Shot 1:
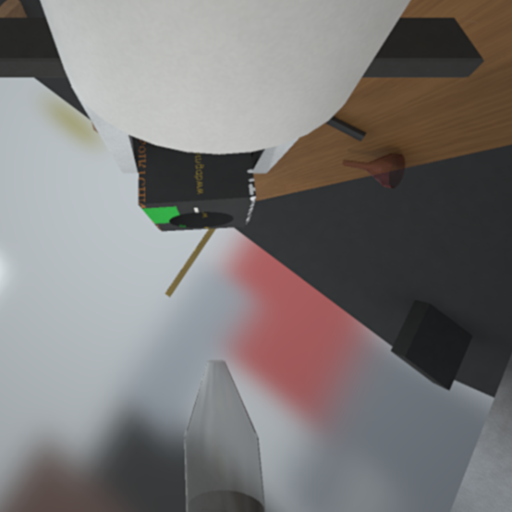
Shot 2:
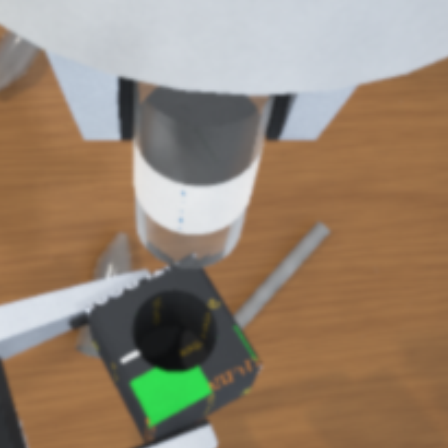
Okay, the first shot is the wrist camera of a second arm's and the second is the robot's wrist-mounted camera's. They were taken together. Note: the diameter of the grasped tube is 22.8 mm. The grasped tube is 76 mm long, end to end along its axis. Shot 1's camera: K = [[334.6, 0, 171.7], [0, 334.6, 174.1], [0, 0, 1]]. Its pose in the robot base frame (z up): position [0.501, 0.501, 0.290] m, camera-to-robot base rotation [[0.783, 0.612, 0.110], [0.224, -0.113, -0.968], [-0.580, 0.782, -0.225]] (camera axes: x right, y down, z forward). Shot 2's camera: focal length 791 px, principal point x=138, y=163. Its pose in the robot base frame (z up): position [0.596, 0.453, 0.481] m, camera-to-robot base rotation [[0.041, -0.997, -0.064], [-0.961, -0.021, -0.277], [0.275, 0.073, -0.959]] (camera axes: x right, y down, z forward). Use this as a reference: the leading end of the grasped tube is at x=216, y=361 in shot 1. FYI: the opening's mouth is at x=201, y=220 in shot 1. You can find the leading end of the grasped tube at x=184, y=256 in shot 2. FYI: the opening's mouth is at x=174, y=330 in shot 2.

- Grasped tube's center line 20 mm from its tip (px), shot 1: x=220, y=434
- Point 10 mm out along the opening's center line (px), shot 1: x=202, y=247
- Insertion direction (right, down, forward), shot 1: [-0.02, -0.93, 0.37]
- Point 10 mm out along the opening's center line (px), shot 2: x=175, y=319
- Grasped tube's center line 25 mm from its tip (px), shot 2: x=189, y=210
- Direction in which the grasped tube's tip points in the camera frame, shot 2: [0.01, 0.49, 0.87]
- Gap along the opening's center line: 47.3 mm
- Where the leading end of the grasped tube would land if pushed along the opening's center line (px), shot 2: x=177, y=320
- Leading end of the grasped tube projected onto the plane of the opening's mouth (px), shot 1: x=207, y=221
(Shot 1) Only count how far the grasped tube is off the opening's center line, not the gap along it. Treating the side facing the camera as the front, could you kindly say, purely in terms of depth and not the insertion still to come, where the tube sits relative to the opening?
Behind it
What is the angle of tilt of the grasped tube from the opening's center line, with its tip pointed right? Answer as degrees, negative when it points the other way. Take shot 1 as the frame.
0
